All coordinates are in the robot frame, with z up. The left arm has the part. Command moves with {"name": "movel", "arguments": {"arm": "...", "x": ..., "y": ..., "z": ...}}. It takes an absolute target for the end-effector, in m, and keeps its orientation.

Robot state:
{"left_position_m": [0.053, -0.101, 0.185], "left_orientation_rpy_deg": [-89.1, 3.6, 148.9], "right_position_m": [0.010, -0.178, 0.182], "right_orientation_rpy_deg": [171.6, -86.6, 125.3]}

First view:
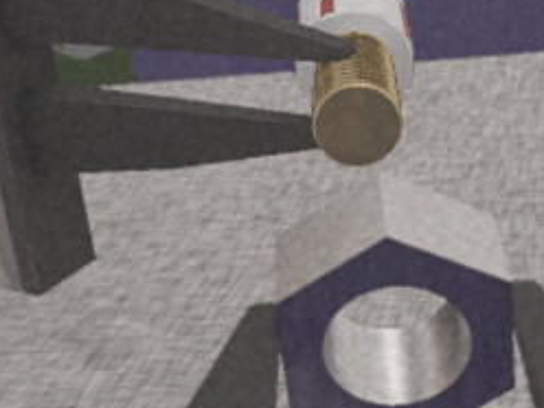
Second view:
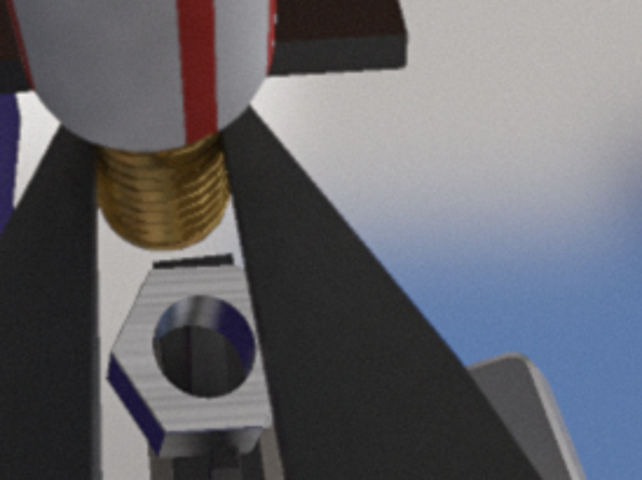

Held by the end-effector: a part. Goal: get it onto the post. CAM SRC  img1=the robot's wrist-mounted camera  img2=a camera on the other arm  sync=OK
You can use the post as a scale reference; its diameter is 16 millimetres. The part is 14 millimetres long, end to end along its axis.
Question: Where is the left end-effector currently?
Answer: [0.053, -0.101, 0.185]
